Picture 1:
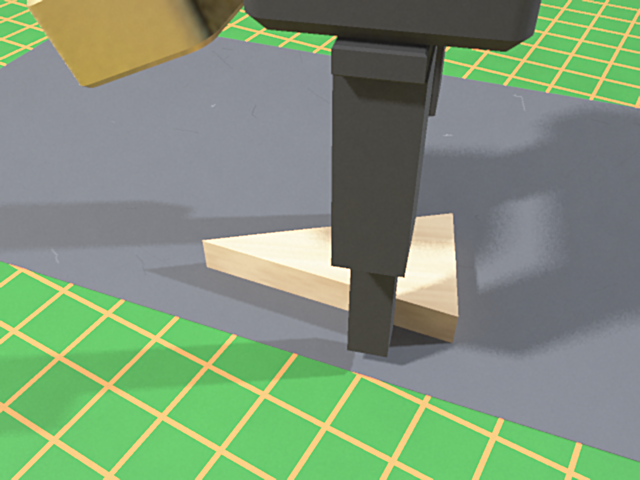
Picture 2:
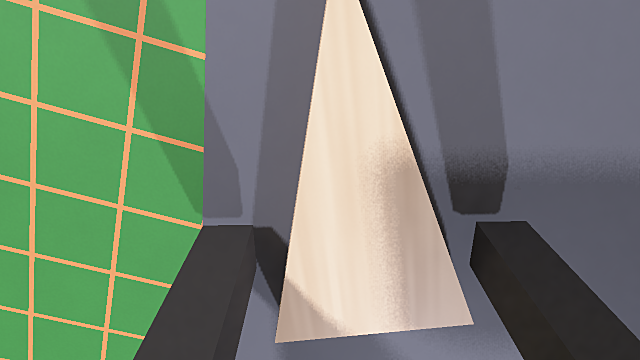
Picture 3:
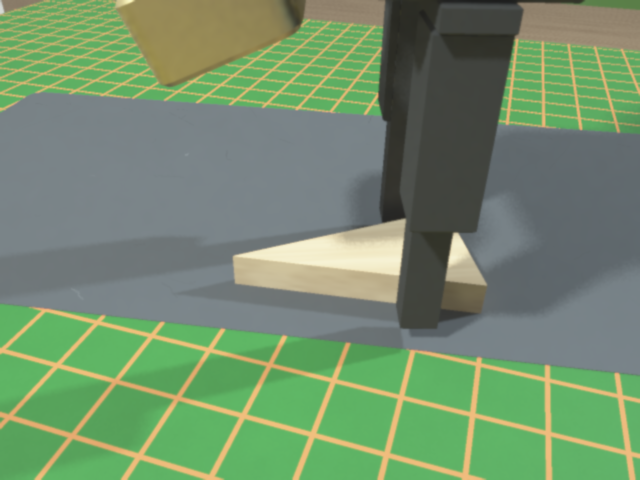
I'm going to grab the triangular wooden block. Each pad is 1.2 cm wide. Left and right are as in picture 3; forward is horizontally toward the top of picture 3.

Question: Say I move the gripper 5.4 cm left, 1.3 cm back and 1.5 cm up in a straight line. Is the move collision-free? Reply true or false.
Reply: true
